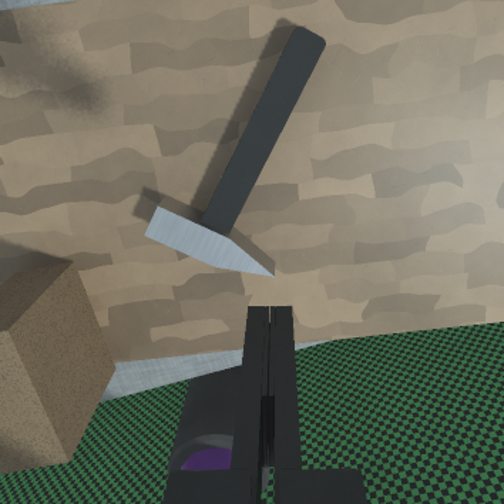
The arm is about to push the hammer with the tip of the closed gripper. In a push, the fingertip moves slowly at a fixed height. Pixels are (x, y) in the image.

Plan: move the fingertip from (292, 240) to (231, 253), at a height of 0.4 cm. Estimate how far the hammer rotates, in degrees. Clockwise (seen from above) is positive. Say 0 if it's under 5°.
30
